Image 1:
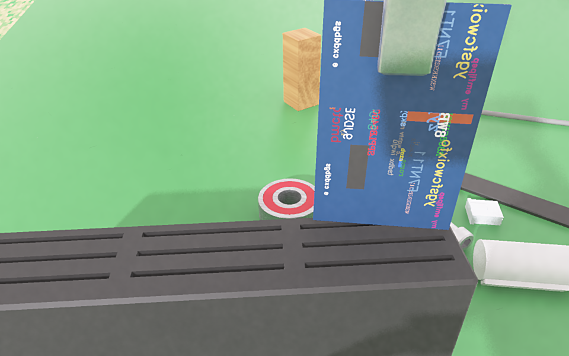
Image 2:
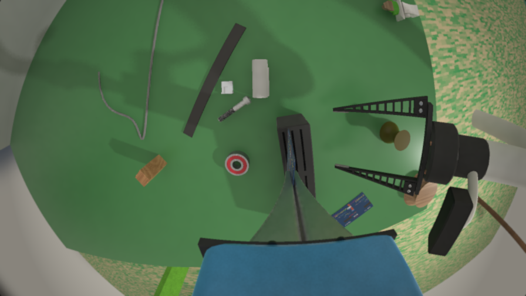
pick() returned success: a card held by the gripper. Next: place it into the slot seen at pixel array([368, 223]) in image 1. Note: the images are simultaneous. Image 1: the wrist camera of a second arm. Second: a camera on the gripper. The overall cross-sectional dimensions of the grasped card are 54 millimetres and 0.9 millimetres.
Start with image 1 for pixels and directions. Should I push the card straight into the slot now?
Not yet. Roll the card 9° counterclockwise, as seen from its back end. Move the card 4.6 mm left and 1.0 mm farther from the camera. Then slide it straight in.
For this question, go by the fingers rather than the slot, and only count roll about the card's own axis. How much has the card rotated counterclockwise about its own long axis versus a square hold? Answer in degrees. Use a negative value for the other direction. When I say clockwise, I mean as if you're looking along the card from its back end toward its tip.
0
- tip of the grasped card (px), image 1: [379, 224]
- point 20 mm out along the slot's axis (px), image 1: [373, 184]
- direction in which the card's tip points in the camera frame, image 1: [0.00, 0.82, 0.57]
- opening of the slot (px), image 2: [286, 153]
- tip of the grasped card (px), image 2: [287, 150]
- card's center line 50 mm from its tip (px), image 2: [290, 169]
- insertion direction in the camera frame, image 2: [0.05, -0.37, 0.93]
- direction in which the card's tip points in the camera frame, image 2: [0.08, -0.35, 0.93]
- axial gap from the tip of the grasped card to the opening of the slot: 1.3 mm
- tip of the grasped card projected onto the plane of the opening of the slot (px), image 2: [287, 150]
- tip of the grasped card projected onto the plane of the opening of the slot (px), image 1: [379, 226]
